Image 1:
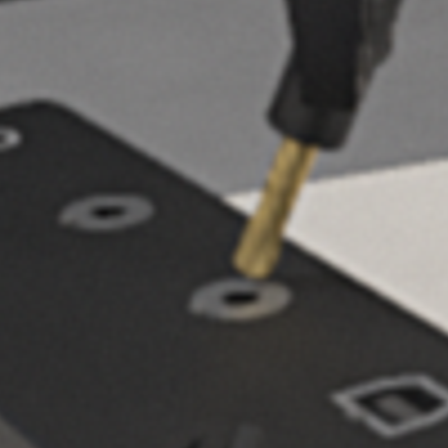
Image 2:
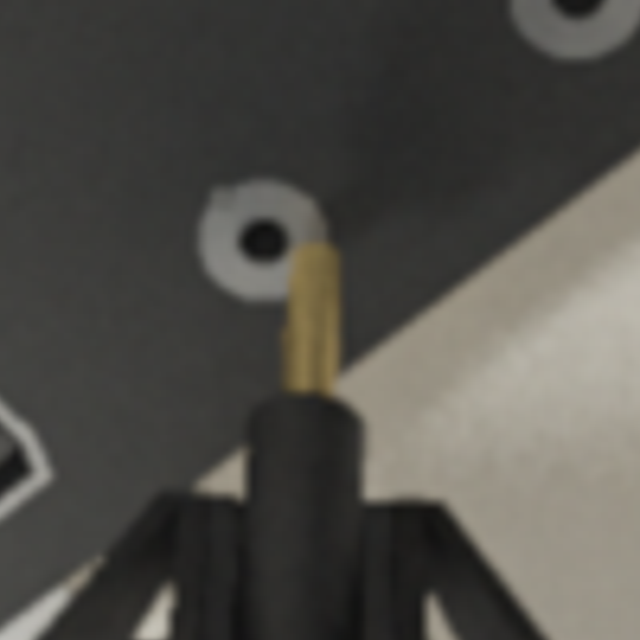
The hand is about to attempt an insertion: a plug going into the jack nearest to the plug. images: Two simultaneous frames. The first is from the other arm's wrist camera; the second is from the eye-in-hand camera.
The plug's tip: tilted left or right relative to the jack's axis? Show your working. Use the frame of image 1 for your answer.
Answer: Tip at (251, 269)
10 mm back along its center line: (281, 192)
If it were straight, that would be at (245, 184)
The difference has a component of 35.3 px right
At about 9.38 px/mm, that's 35.3 / 9.38 = 3.8 mm
Its tail end leans asin(3.8 / 10) = 22° that way, so its tip points left
Answer: left
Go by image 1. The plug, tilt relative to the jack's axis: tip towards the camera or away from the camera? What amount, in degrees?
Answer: away, 7 deg
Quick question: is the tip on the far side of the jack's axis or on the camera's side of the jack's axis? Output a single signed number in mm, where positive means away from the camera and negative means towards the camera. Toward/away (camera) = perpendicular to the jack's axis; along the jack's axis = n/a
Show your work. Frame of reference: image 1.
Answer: Image 1: tip at (251, 269), jack at (240, 298)
Image 2: tip at (315, 253), jack at (263, 241)
Let g be the gap along the axis, d the offset away from image 1's camera, and s the offset to the right in image 1
s ≈ 1.3 mm
In image 1 it looks 3.1 mm out along the axis: 0.92 g + 0.4 d = 3.1
In image 2 it looks 4.3 mm across the axis (right is positive): 0.95 d + 0.31 s = 4.3
Solving: g = 1.6 mm, d = 4.1 mm
Answer: 4.1
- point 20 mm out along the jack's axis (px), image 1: (228, 123)
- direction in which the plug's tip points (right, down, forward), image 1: [-0.39, 0.83, 0.40]
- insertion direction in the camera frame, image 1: [0.00, 0.92, 0.39]
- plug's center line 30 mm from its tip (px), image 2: (300, 557)
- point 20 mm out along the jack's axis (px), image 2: (254, 351)
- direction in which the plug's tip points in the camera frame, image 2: [0.07, -0.75, 0.65]
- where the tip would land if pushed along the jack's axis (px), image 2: (315, 245)
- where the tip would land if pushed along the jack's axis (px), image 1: (252, 283)
